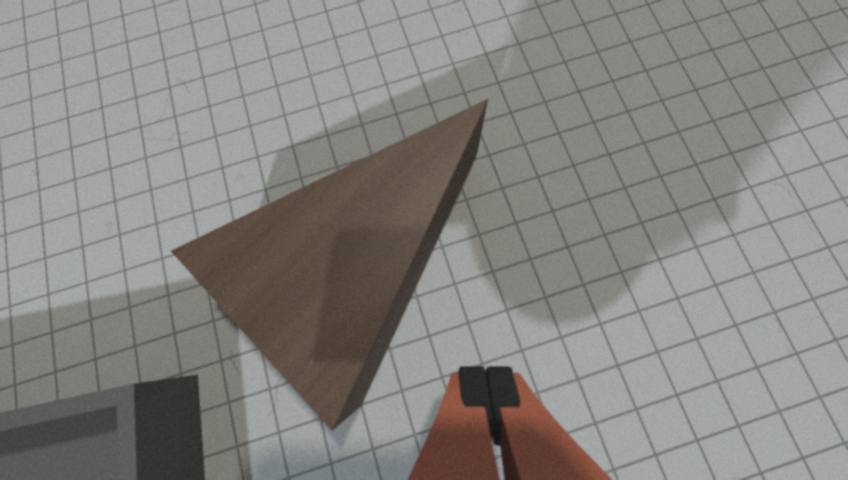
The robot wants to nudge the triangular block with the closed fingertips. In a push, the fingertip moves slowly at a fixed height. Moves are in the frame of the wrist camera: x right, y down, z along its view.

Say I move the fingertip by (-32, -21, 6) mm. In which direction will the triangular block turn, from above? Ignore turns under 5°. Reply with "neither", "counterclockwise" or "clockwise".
clockwise

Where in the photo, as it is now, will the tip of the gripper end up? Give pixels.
(347, 283)

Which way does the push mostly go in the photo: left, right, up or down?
left

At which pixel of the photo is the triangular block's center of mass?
(349, 262)

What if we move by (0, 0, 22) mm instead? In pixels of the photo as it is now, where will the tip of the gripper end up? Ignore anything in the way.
(473, 351)

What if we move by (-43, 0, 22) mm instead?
(319, 351)
